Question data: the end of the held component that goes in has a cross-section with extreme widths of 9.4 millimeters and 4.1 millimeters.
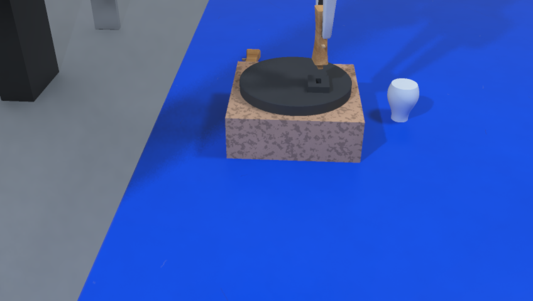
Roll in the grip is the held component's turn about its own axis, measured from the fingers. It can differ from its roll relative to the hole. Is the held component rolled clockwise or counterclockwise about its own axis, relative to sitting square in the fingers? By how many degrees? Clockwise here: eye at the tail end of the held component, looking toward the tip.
Can't tell exactly from this view: somewhere between 13° clockwise and 30° counterclockwise. I'd look again from closer, or from another side.

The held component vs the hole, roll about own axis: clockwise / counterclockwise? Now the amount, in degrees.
Hard to tell from this view: somewhere between 12° clockwise and 31° counterclockwise. I'd look again from closer, or from another side.

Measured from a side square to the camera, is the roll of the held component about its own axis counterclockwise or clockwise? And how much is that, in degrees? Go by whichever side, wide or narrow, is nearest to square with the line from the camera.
Can't tell exactly from this view: somewhere between 14° clockwise and 28° counterclockwise. I'd look again from closer, or from another side.

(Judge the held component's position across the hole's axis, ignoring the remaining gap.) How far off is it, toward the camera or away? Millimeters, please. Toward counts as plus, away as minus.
-4.7 mm

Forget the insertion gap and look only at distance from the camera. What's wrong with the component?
Too far from the camera.
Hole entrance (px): [318, 80]
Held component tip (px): [319, 67]
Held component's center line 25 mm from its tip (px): [321, 39]
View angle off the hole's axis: 64°
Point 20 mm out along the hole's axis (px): [319, 59]
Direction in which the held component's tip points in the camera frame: [-0.01, 0.84, 0.54]
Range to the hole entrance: 49.7 cm
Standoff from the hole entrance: 10.9 mm
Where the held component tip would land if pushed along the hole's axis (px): [318, 78]
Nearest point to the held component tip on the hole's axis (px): [319, 69]
